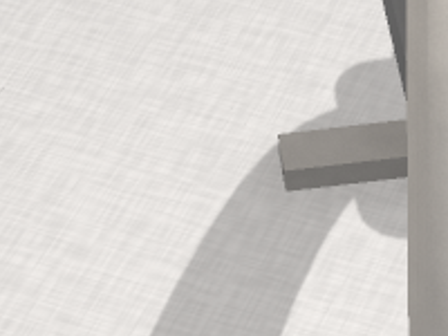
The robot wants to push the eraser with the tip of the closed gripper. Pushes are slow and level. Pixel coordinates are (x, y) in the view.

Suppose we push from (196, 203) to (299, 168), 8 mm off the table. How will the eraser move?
It slides along with almost no turn.
